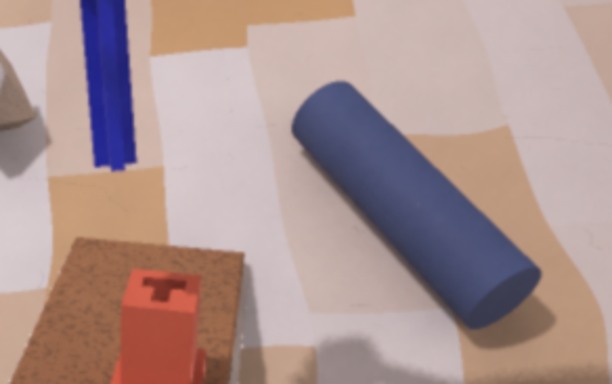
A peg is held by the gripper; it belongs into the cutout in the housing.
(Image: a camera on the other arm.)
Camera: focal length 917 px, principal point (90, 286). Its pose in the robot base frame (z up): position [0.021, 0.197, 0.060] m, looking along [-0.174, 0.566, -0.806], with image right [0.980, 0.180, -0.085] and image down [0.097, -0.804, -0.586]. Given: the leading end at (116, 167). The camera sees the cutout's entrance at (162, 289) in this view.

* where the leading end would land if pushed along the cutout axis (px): (115, 298)

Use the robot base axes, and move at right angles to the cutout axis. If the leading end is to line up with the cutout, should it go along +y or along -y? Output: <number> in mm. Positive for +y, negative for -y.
4.7

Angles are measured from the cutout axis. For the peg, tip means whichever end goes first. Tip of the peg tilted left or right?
Right
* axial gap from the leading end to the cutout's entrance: 28.4 mm

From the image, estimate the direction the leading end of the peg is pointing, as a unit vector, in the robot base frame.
[0.12, -0.57, -0.81]

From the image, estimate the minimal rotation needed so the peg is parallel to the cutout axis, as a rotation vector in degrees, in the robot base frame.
[12, 7, -3]

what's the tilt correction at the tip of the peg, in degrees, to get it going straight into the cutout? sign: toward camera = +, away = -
-13°

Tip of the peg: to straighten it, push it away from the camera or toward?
Away
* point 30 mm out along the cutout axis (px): (167, 151)
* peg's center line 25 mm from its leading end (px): (105, 25)

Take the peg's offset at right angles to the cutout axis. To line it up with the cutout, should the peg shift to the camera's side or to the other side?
the other side

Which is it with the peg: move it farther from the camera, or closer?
Move it farther from the camera, 3.8 mm.

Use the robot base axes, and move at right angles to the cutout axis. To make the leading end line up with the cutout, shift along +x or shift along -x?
+x
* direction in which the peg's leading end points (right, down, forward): [0.09, 0.95, 0.31]

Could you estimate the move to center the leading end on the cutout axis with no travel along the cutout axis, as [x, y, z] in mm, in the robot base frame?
[8.7, 4.7, -2.0]
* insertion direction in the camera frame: [0.01, 0.85, 0.52]

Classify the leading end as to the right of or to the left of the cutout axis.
left
